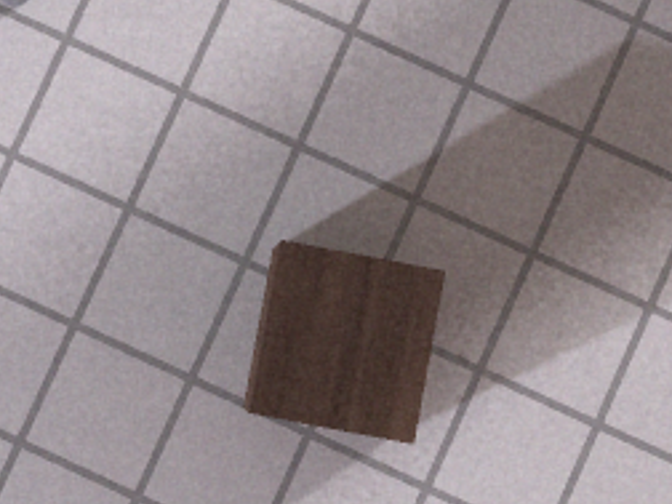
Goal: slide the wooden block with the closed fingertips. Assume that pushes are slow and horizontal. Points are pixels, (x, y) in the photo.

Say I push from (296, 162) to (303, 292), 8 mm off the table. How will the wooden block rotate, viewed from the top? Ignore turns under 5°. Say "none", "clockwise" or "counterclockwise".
counterclockwise

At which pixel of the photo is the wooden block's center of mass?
(339, 342)

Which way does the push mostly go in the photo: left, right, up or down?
down
